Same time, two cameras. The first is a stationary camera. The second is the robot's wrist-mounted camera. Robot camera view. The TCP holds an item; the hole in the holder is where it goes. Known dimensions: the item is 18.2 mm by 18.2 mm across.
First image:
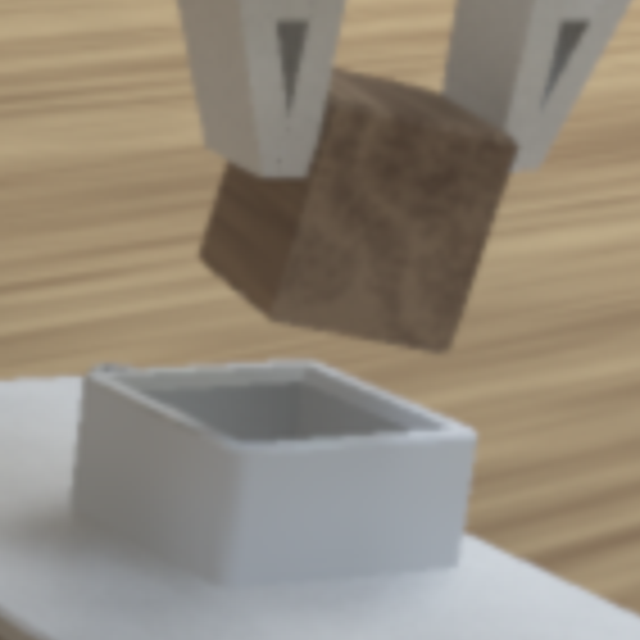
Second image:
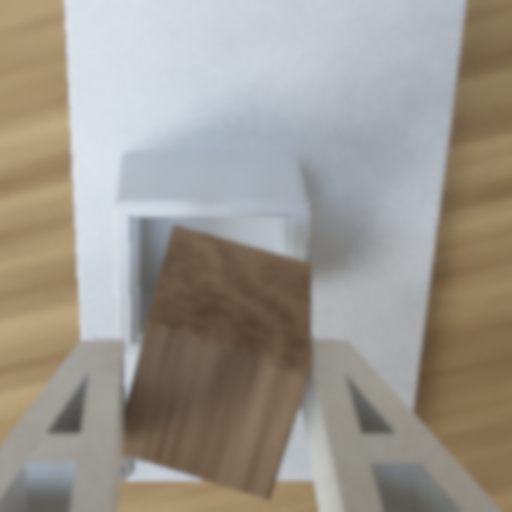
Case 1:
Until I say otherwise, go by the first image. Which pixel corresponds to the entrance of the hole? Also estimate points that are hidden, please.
[277, 402]

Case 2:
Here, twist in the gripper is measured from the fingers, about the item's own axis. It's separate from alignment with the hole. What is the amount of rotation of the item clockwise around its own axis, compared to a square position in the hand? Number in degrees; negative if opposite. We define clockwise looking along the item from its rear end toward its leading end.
13

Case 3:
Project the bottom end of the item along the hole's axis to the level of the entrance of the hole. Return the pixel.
[305, 421]

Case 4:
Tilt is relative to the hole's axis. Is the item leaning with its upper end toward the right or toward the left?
Its upper end is leaning toward the right.

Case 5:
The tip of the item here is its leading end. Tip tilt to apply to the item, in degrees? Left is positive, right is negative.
-10°

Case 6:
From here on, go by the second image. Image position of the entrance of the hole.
[210, 282]

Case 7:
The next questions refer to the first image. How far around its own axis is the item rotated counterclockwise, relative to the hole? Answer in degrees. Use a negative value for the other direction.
-12

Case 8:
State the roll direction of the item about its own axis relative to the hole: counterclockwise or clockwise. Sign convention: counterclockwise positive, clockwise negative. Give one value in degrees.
-12

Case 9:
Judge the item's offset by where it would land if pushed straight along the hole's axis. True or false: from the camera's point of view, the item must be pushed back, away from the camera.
True

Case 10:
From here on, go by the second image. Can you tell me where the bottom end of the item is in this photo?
[225, 299]

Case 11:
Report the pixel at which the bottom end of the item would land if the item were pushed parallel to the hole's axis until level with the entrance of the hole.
[221, 245]

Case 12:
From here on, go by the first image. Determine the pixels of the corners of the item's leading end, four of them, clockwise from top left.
[204, 265], [364, 296], [438, 353], [271, 322]

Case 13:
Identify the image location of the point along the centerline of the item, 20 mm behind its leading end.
[386, 100]

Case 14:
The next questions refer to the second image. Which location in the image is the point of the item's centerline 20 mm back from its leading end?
[209, 412]

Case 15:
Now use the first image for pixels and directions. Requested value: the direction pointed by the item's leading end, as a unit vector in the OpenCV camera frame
[-0.25, 0.92, 0.32]

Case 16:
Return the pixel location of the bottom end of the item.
[319, 308]

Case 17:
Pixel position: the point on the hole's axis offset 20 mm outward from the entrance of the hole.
[302, 195]

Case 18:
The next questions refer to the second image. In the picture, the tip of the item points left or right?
right

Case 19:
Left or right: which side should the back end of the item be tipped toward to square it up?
Right

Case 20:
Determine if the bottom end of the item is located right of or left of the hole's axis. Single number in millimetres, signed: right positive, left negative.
1.9

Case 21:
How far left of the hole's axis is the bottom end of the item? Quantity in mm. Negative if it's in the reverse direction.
-1.9
